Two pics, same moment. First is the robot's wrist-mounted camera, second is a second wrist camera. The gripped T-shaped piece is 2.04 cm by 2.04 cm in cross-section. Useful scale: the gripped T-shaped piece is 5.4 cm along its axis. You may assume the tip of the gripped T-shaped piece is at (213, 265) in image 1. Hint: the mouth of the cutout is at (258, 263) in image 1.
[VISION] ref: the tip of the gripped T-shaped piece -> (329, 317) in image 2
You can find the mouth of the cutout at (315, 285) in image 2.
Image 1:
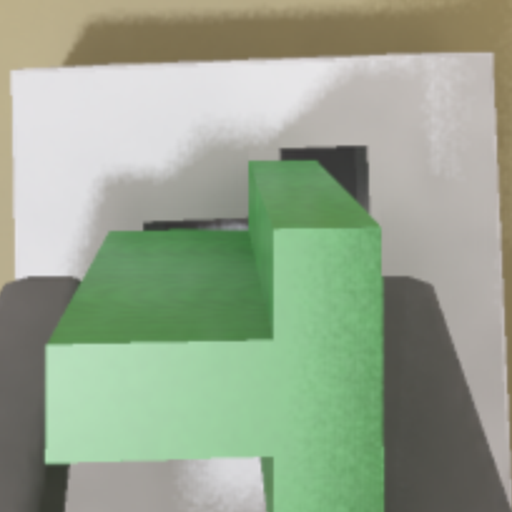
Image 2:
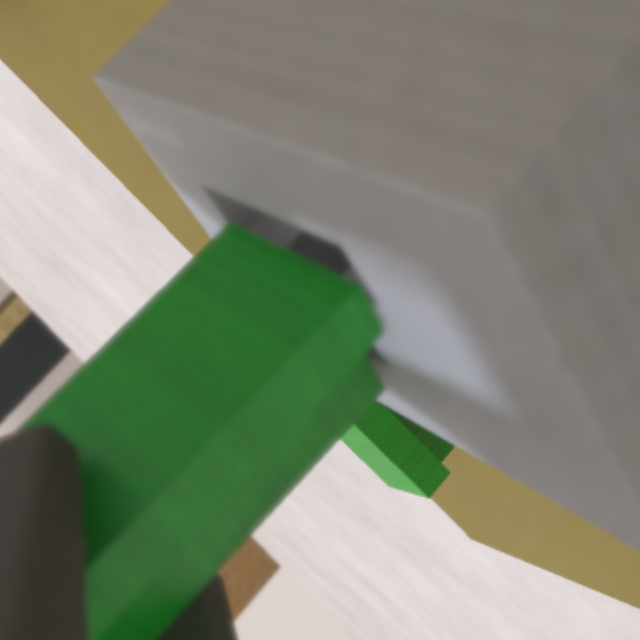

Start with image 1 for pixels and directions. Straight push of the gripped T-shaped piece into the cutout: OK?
No. Tilt the gripped T-shaped piece's rear end 3° left, pivoting on its leading end. Shift the gripped T-shaped piece 4 mm right. Then guide it straight in.

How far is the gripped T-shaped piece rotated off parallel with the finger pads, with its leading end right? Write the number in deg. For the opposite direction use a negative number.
-5
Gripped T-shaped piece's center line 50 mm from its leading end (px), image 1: (215, 383)
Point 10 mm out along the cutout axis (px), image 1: (257, 279)
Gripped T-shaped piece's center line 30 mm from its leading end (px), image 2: (123, 530)
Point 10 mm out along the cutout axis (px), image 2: (250, 357)
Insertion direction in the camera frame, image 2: [0.67, -0.71, 0.23]
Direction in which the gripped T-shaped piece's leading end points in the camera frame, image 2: [0.69, -0.67, 0.26]
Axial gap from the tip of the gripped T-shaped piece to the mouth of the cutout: 1 mm
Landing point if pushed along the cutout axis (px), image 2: (333, 312)
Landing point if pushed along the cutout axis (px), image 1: (213, 264)
